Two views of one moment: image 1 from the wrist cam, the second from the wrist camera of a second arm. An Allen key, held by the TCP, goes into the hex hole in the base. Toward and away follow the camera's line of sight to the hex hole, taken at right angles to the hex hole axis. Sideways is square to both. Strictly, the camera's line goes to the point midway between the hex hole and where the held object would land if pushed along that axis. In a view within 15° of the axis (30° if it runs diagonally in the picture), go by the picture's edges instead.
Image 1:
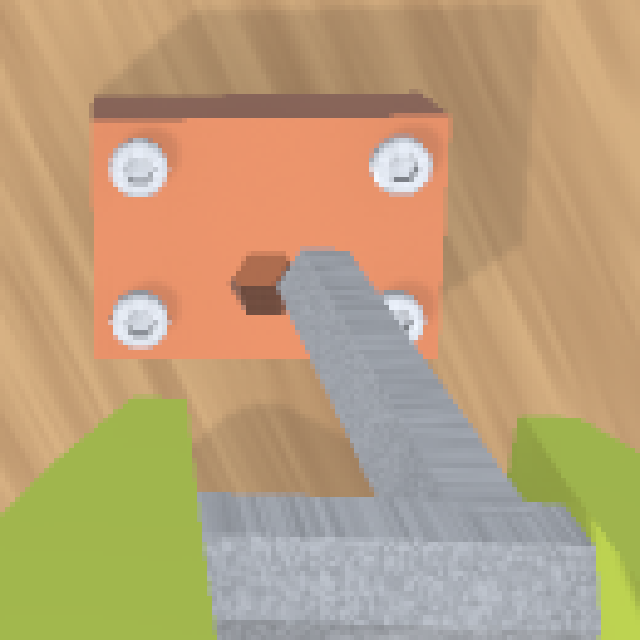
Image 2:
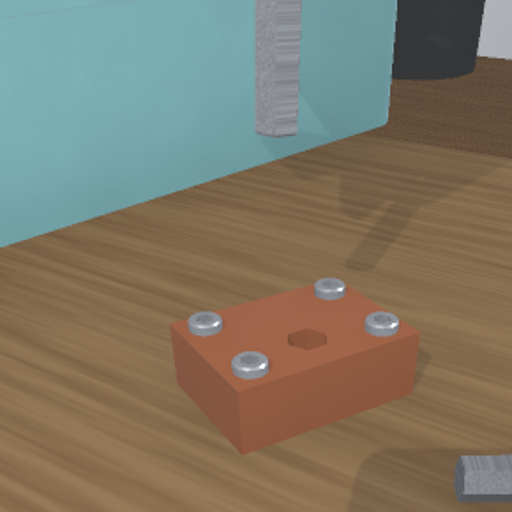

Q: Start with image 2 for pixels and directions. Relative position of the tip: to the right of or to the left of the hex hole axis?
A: Left

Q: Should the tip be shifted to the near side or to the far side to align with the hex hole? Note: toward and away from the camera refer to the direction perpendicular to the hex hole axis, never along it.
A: Near side

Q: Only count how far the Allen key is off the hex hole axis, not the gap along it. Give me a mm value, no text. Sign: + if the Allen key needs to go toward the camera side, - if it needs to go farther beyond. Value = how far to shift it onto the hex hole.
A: 10.8

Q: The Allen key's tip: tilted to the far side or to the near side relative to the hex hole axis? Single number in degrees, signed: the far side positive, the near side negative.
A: -1

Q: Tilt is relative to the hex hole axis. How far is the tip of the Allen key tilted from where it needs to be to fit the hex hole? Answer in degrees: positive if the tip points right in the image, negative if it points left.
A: -2°

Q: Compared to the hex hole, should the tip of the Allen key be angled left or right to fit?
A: Right.

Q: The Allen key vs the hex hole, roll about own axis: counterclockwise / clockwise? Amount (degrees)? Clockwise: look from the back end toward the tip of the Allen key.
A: Clockwise, 3 degrees

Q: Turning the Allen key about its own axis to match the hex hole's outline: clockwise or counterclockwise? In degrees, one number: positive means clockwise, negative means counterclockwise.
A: -3
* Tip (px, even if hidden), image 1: [321, 285]
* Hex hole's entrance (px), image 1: [266, 284]
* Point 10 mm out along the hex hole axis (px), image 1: [276, 315]
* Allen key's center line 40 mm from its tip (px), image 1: [459, 524]
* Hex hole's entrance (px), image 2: [307, 339]
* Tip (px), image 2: [276, 132]
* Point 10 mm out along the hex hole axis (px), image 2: [308, 290]
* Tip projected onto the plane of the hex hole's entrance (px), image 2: [279, 313]
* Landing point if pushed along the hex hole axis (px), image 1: [274, 185]
